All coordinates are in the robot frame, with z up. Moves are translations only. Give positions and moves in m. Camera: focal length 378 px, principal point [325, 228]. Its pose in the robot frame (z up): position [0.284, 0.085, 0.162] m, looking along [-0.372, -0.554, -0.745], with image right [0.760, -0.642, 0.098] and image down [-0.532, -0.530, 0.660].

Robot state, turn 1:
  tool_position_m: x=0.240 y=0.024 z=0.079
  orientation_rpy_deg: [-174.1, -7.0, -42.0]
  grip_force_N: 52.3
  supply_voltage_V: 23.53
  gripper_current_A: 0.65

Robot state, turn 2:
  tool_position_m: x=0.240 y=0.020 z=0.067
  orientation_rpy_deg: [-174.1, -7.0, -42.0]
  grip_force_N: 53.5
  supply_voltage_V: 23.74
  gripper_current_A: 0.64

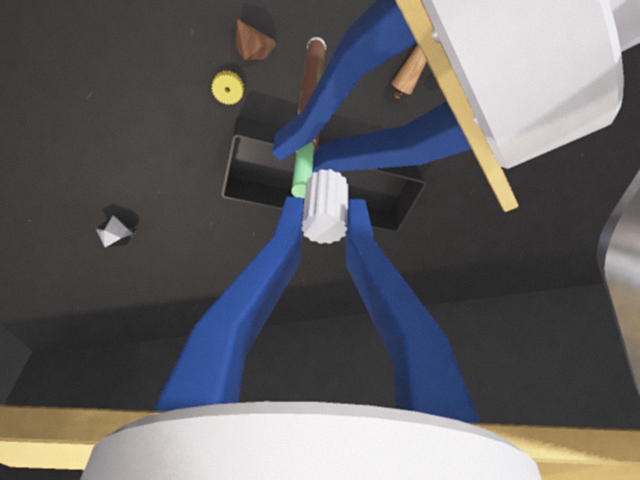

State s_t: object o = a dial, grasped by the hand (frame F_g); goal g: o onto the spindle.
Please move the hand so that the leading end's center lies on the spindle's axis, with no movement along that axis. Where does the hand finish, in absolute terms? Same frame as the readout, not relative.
x=0.230 y=0.022 z=0.065
